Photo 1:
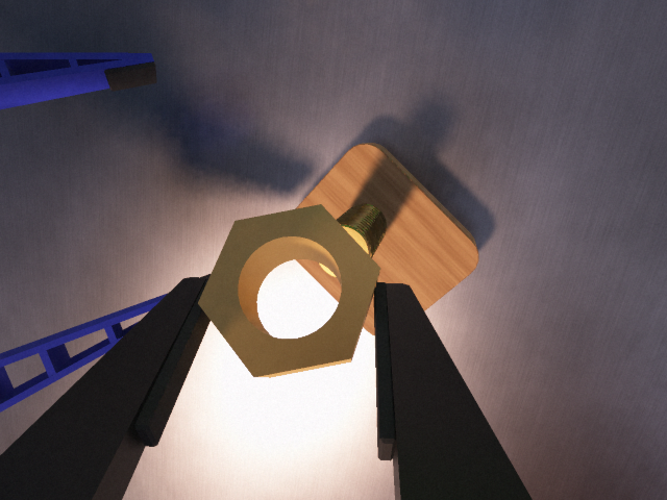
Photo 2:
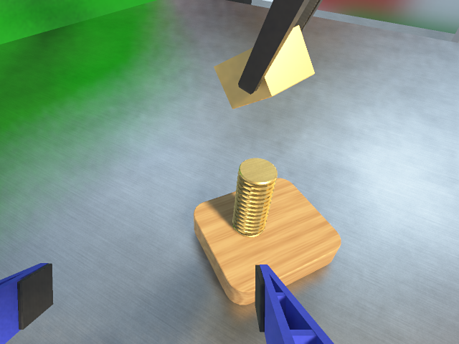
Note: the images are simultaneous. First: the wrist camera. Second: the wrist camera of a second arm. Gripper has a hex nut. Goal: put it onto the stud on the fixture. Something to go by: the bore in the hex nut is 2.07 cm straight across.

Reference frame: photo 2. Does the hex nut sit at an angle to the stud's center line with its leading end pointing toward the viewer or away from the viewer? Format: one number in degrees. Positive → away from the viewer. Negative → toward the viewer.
-16

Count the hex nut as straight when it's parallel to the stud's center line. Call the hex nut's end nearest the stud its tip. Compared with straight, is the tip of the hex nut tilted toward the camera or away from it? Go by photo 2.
The tip is tilted 16° toward the camera.

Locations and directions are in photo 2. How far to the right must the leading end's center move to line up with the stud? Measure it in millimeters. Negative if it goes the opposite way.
0.2
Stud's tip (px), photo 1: (341, 252)
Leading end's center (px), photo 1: (300, 301)
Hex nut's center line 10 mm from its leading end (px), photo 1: (294, 292)
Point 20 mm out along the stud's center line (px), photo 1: (326, 271)
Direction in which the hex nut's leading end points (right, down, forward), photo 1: [0.05, 0.30, 0.95]
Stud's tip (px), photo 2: (258, 169)
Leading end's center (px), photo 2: (271, 88)
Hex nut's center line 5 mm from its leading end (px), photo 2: (267, 76)
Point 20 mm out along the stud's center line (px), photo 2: (263, 136)
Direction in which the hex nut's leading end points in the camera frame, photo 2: [0.42, 0.85, 0.31]
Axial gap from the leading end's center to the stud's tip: 43.4 mm
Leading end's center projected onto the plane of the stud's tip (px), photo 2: (257, 169)
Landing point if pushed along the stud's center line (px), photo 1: (341, 252)
